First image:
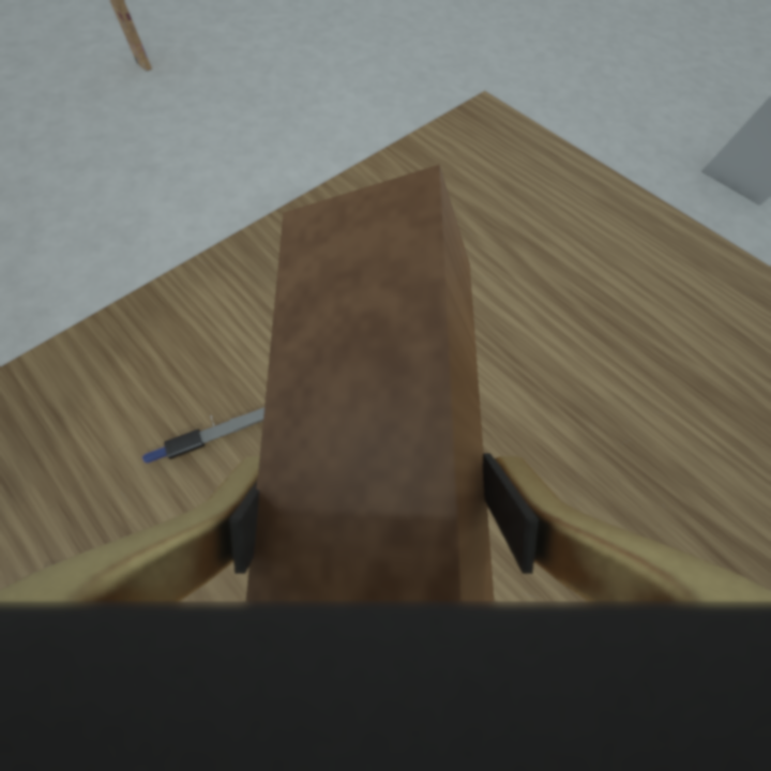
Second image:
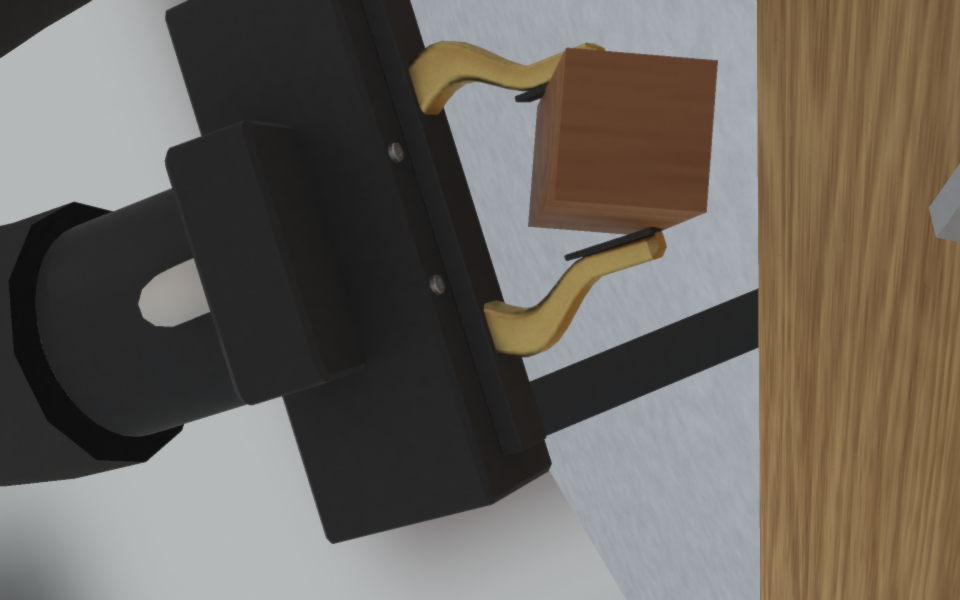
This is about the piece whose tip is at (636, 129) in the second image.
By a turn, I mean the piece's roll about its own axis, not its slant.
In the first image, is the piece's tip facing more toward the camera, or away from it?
Away

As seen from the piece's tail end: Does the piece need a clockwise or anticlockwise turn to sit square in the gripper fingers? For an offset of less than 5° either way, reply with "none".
Clockwise

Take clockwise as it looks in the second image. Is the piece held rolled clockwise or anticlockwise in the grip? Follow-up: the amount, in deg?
22° clockwise

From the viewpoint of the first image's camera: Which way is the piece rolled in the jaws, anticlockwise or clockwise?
Anticlockwise

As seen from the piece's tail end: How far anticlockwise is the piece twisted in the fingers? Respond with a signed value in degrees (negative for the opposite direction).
22
